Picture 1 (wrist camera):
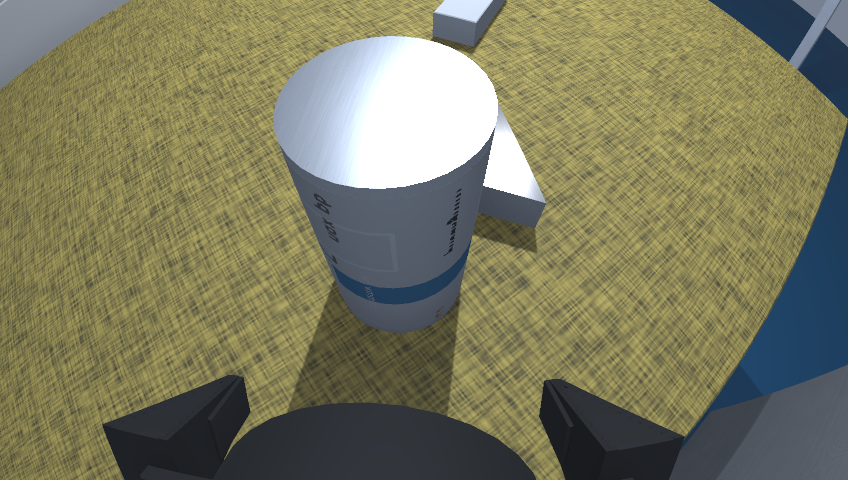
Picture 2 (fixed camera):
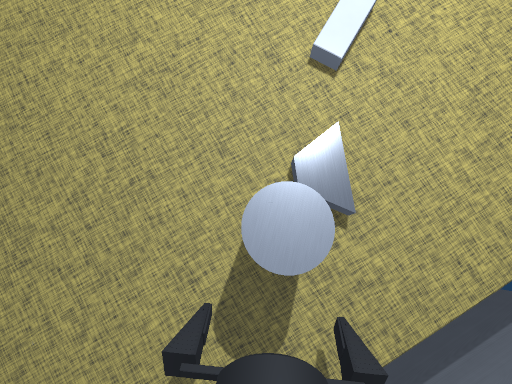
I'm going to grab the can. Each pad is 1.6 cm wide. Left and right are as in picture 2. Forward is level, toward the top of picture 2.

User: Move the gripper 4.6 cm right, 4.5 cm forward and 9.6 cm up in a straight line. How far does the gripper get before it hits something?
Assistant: All the way
